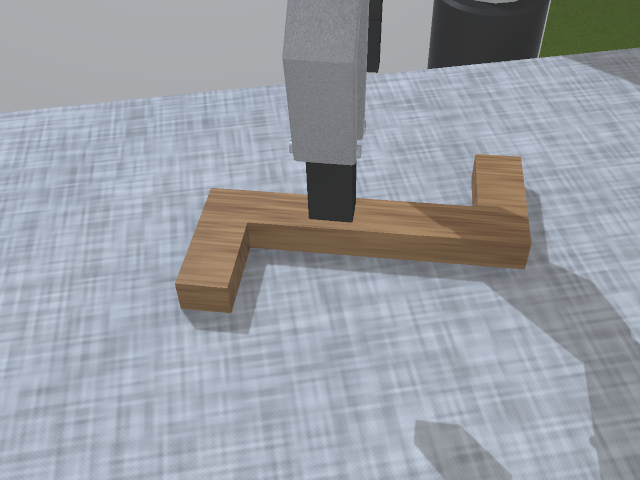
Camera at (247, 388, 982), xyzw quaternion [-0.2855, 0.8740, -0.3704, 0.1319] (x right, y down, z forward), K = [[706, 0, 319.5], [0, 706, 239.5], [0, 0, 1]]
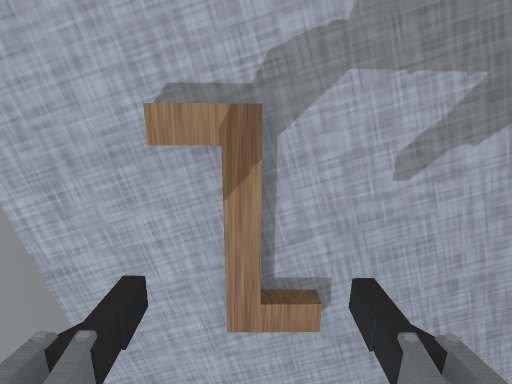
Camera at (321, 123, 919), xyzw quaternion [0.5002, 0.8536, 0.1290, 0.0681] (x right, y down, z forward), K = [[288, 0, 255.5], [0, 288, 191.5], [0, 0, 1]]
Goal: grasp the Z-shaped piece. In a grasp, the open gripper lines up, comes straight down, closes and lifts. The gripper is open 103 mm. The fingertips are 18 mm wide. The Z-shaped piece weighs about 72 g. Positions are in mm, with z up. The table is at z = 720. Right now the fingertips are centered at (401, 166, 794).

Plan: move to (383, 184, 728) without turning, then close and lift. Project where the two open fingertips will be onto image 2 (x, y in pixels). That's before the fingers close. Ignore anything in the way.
(211, 226) and (354, 227)

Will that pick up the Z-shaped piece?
Yes.
